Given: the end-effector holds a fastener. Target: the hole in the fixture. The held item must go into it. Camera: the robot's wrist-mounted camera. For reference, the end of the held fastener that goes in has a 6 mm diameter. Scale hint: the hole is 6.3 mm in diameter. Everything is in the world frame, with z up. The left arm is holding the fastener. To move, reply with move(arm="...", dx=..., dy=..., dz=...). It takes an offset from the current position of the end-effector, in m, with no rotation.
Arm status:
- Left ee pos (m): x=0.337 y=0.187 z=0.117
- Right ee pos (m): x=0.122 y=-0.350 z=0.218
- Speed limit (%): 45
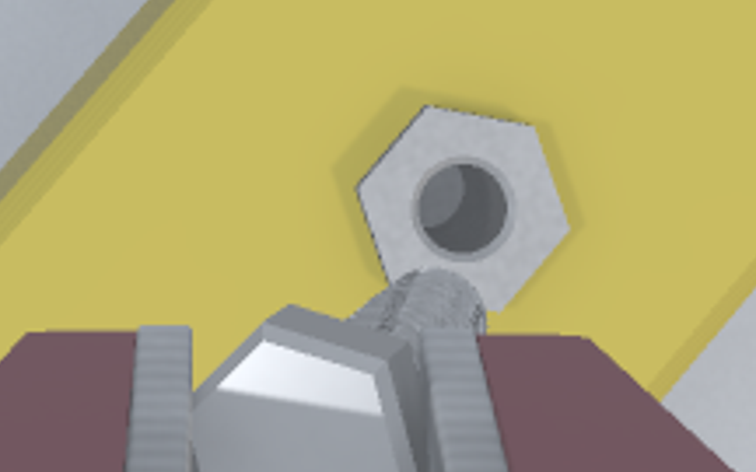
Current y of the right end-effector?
-0.350 m
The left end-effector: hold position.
move(arm="left", dx=0.000, dy=0.000, dz=0.000)
